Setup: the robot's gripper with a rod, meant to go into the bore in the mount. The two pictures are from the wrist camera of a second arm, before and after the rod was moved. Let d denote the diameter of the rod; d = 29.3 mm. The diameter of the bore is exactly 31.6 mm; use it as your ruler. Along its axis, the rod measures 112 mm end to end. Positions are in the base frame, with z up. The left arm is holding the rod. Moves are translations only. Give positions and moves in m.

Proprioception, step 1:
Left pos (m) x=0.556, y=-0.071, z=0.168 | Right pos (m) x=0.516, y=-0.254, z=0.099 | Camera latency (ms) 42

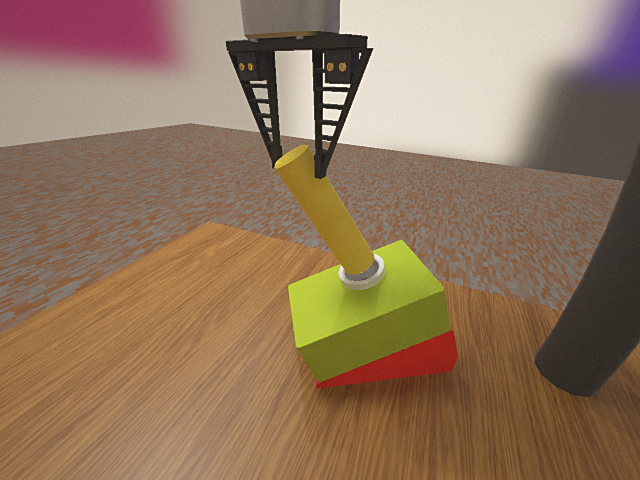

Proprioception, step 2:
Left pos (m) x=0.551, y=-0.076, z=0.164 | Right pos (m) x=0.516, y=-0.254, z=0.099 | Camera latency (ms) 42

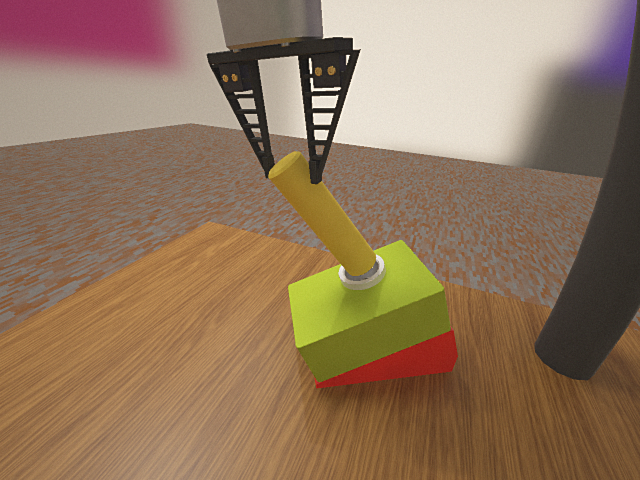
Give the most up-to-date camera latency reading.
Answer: 42 ms
